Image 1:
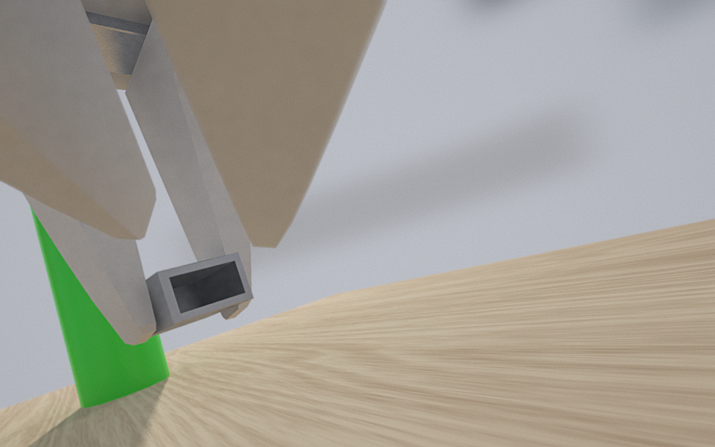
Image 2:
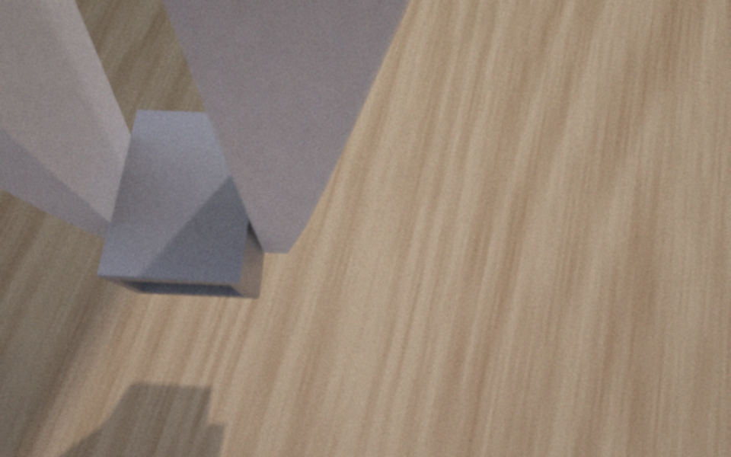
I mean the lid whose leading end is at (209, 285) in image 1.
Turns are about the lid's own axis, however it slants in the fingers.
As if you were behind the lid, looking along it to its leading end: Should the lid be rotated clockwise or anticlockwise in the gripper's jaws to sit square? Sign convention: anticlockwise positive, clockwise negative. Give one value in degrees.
4
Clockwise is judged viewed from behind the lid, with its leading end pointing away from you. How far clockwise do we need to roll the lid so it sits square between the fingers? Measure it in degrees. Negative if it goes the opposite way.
-4
